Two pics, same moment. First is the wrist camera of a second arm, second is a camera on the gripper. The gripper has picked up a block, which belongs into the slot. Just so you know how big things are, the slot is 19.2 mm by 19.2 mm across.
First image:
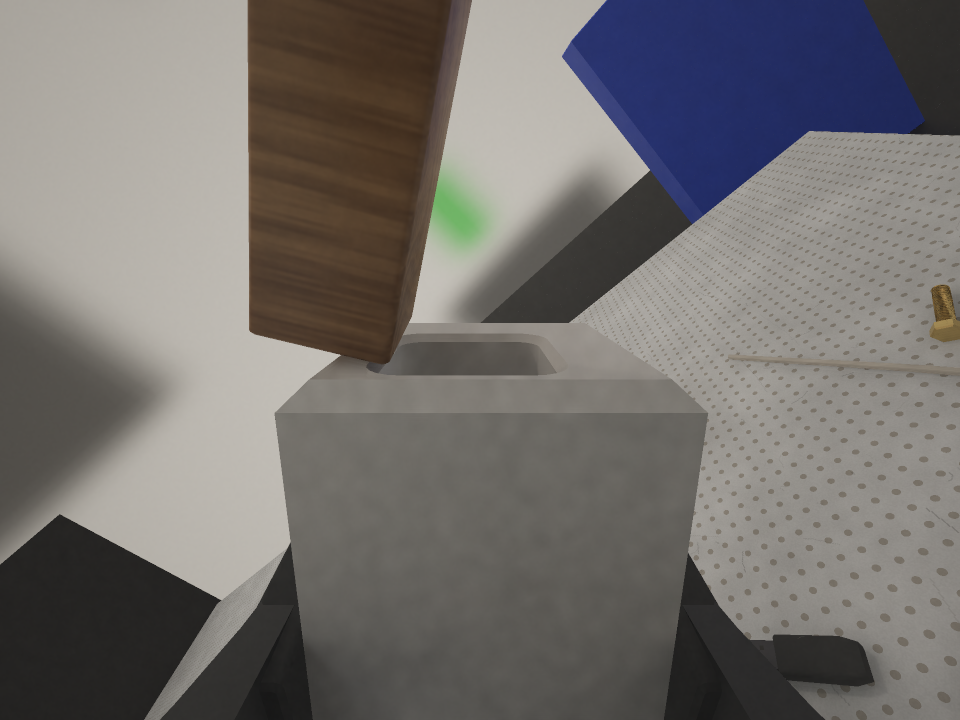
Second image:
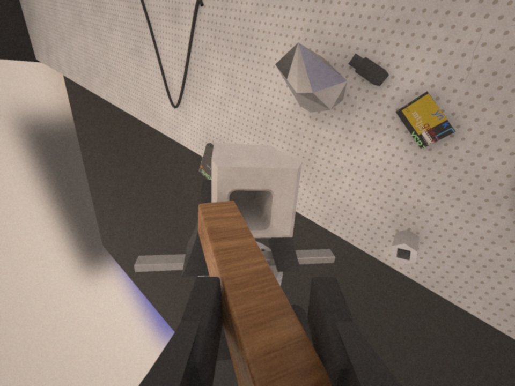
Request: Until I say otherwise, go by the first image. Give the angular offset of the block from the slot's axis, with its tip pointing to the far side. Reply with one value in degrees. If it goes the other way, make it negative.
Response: 16
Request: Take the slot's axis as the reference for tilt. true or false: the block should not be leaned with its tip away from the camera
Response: true
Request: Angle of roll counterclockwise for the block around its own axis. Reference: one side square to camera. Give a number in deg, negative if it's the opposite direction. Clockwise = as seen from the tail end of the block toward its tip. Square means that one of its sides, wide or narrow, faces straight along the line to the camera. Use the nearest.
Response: -16
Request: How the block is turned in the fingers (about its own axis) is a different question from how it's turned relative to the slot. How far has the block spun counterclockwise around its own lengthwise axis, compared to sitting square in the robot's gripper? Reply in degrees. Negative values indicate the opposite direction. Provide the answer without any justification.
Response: -10
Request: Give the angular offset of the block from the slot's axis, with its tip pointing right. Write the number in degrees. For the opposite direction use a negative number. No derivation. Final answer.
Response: -11
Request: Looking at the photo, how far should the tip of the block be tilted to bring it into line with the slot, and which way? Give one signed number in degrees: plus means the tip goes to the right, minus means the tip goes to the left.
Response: 11°
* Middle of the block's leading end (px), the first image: (341, 323)
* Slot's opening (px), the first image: (468, 350)
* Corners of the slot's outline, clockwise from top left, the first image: (403, 334), (536, 334), (564, 372), (370, 372)
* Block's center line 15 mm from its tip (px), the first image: (355, 191)
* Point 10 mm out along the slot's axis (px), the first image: (468, 265)
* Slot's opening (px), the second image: (250, 211)
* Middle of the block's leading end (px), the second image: (216, 216)
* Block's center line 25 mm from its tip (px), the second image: (233, 262)
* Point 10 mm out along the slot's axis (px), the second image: (254, 221)
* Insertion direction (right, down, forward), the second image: [-0.16, -0.31, 0.94]
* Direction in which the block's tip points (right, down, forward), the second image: [-0.37, -0.51, 0.78]
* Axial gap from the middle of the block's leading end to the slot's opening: 3 mm
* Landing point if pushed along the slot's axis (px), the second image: (216, 213)
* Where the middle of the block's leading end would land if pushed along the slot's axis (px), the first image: (343, 351)
